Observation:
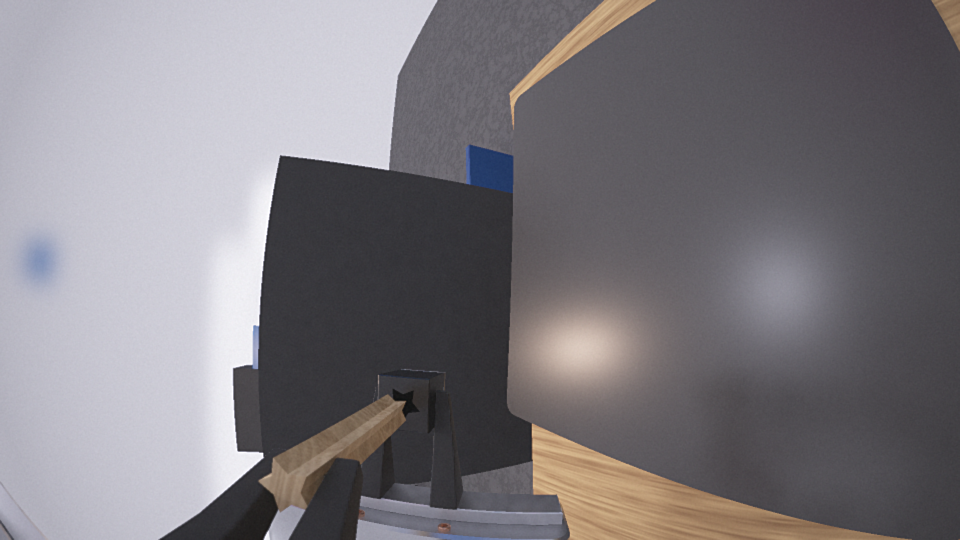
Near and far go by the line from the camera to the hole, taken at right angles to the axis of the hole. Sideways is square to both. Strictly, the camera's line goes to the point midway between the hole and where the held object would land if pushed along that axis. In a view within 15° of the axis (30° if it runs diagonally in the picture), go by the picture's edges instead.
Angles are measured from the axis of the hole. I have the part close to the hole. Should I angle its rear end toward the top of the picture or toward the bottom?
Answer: Top

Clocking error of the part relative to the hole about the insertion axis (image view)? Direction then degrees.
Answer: CW 17 deg

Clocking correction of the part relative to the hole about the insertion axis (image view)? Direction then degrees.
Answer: CCW 17 deg

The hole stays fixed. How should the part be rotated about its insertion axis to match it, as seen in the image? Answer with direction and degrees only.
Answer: counterclockwise 17 degrees
